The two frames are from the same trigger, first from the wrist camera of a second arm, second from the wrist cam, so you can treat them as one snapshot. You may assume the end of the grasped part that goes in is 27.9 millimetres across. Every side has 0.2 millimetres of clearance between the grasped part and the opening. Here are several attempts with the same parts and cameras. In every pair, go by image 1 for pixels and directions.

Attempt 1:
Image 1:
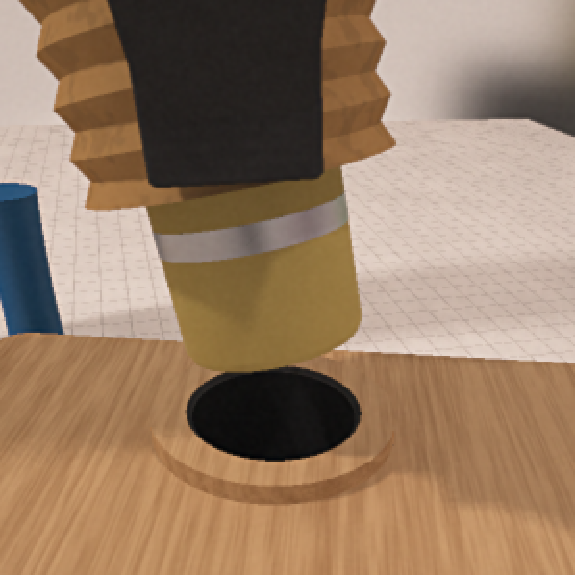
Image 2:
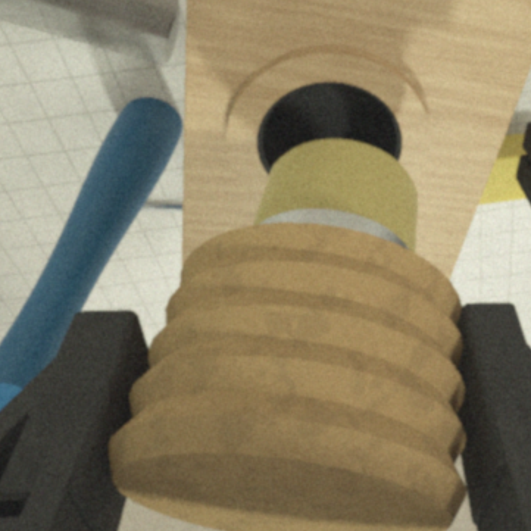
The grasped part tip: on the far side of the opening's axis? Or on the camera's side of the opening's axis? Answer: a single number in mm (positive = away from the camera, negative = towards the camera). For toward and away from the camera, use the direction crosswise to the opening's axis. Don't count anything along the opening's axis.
-2

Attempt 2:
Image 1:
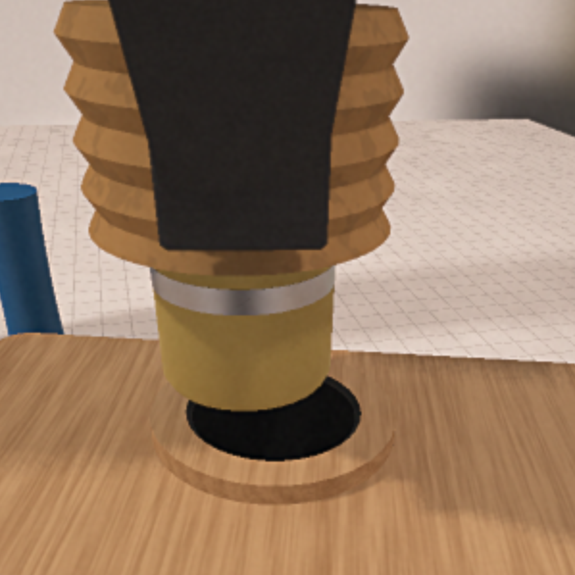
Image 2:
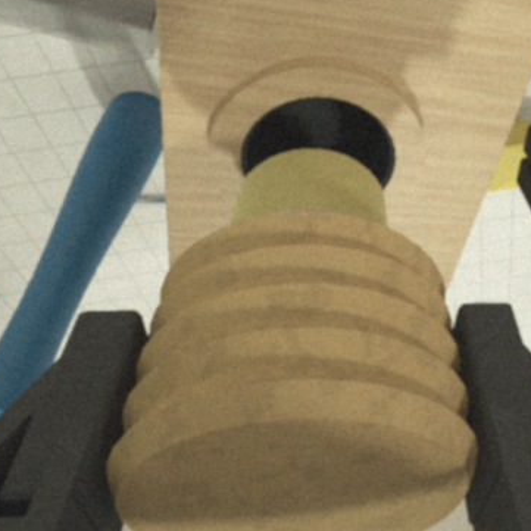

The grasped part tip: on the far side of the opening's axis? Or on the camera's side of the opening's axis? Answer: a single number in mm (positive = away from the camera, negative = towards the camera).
1

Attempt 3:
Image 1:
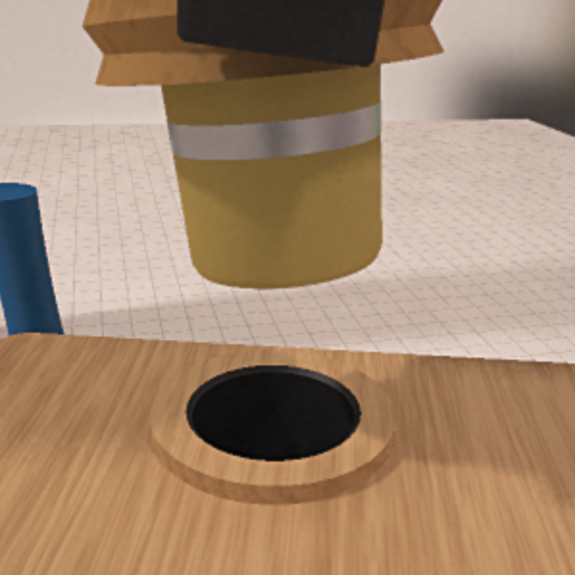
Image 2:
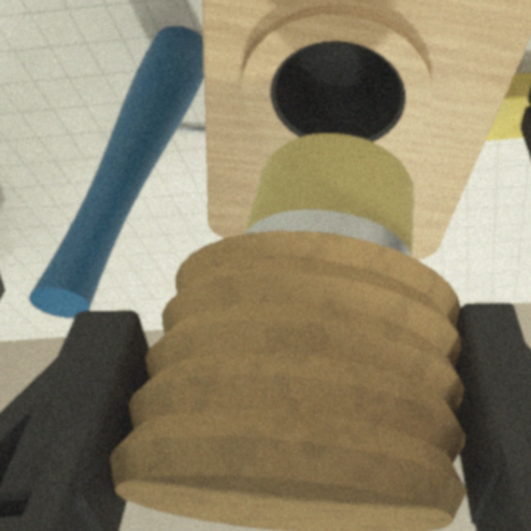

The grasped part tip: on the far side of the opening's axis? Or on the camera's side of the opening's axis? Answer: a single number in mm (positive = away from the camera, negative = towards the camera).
-1

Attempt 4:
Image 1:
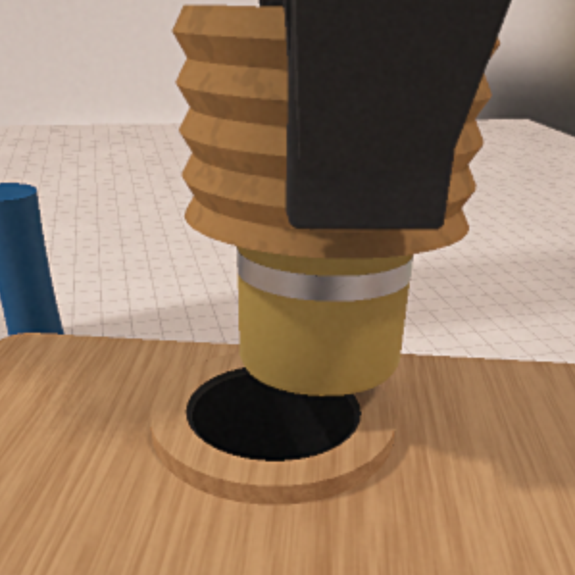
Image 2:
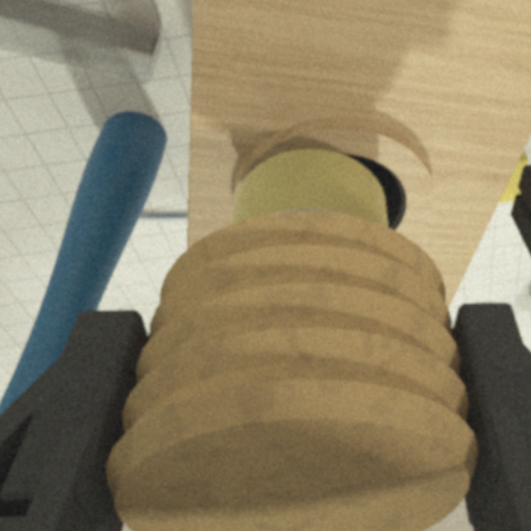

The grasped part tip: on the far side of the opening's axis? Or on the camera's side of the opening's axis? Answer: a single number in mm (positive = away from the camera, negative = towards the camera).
6

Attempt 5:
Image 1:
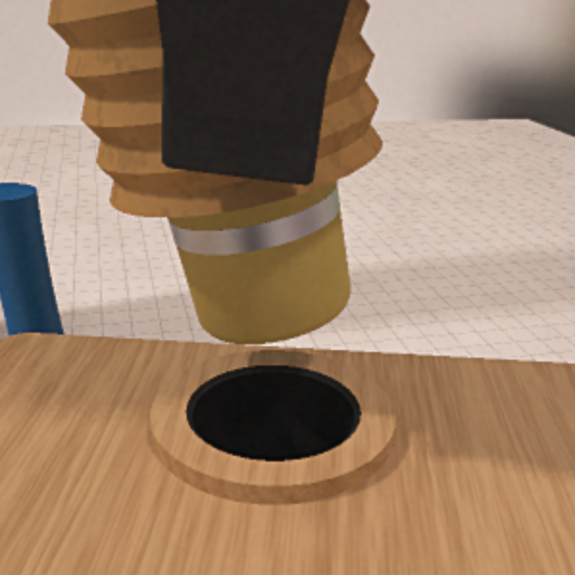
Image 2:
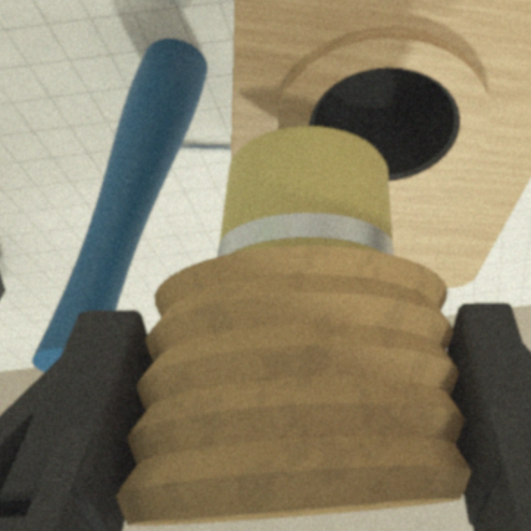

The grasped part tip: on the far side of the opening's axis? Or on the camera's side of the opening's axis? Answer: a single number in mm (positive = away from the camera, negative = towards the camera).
15

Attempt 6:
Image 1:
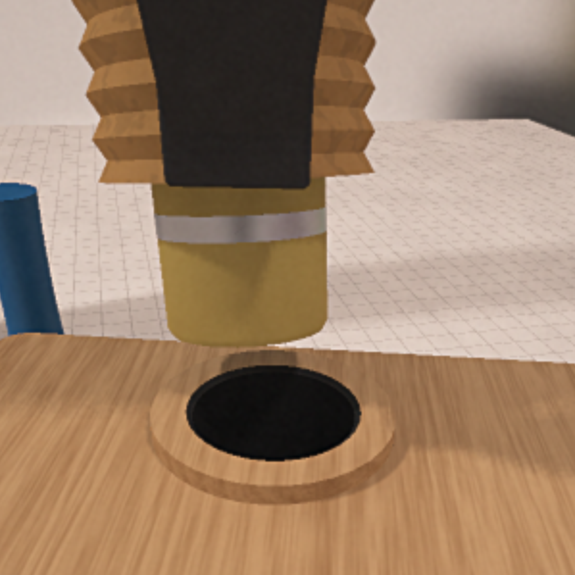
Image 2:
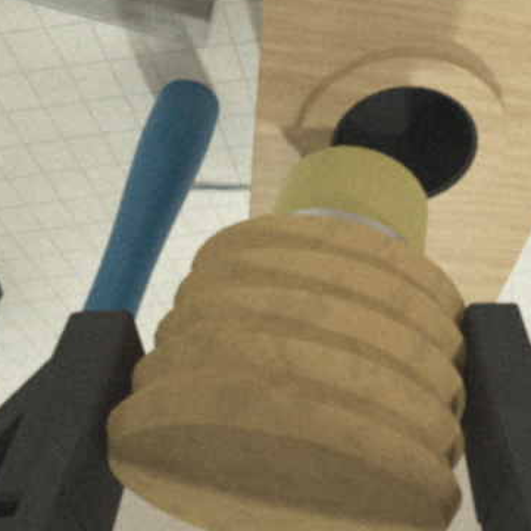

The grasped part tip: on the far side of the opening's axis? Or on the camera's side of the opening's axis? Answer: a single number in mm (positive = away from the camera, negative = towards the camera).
10
